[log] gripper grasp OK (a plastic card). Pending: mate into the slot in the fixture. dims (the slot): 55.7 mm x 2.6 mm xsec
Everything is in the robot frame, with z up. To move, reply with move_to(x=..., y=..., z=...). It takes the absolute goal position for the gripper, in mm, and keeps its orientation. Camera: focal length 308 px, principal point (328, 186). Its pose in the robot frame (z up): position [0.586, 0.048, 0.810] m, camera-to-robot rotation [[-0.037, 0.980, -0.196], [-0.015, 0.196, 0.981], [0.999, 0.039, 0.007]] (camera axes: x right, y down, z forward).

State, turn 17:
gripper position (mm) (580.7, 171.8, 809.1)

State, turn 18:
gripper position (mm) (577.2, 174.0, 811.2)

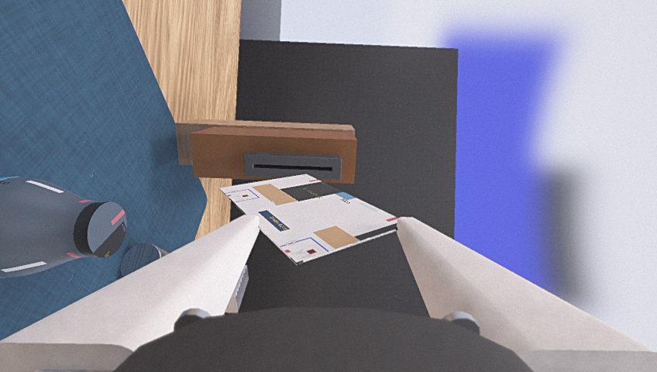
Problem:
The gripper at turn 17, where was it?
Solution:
(580.7, 171.8, 809.1)
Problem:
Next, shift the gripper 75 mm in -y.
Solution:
move_to(x=577.2, y=99.0, z=811.2)
